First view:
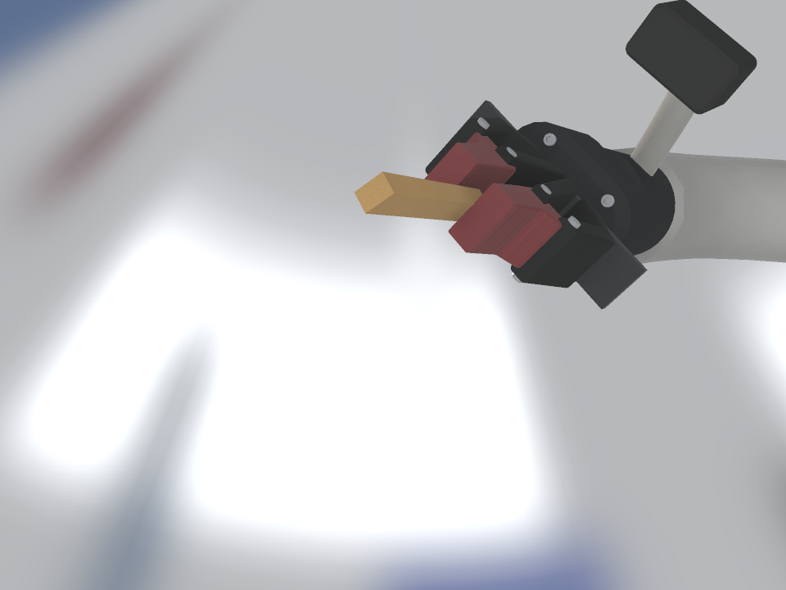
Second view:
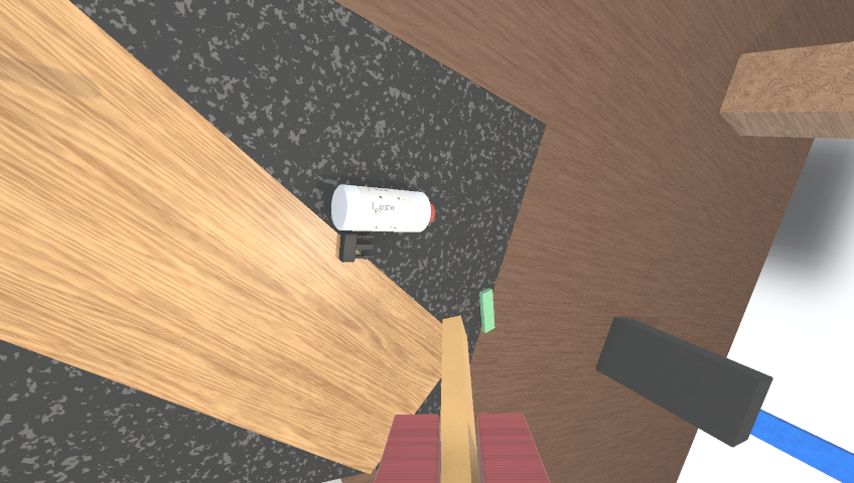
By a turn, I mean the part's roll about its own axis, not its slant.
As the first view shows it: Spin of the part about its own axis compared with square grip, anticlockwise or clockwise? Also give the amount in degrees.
Clockwise, 12.4°

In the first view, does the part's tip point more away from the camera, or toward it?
Toward

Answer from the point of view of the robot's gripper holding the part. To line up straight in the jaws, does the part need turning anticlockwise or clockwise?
Clockwise
